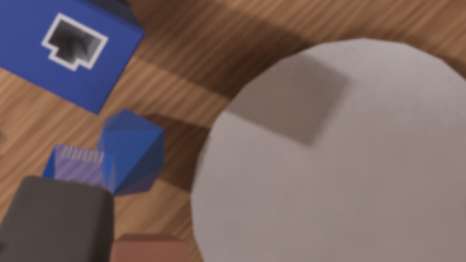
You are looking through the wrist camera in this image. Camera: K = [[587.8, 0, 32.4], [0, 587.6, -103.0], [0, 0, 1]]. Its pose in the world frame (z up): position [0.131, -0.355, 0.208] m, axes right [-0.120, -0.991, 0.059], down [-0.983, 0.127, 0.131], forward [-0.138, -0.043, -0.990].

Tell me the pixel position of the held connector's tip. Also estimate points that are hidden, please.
[85, 163]
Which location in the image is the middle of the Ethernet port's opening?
[74, 41]
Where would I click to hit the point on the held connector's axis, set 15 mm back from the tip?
[67, 217]
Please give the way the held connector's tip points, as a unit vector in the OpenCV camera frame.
[0.28, -0.17, 0.94]
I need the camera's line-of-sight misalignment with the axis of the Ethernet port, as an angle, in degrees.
23°
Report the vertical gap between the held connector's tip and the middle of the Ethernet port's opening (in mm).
36.9 mm
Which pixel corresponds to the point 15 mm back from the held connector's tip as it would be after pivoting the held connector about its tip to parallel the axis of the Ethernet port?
[98, 216]
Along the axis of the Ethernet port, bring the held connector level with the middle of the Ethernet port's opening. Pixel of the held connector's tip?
[63, 78]
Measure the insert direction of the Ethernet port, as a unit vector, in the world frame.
[0.00, 0.00, -1.00]
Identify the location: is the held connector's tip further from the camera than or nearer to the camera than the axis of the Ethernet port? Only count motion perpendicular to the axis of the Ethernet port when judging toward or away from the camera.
further
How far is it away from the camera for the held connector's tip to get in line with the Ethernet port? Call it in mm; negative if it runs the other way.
-8.7
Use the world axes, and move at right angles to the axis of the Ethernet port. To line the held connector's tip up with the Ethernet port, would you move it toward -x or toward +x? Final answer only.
+x
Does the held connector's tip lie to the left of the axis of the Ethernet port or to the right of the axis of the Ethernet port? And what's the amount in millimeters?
left, 5.4 mm
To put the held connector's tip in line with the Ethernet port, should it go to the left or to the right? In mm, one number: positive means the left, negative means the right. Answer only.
-5.4
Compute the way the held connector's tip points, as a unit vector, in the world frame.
[0.01, -0.34, -0.94]
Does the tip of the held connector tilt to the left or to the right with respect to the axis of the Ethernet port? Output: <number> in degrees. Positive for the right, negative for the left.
20
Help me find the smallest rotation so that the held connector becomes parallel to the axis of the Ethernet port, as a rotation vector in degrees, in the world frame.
[20, 0, 0]
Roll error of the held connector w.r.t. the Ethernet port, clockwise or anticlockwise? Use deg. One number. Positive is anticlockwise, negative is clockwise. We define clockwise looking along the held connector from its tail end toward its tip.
29
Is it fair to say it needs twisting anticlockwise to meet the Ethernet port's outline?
No
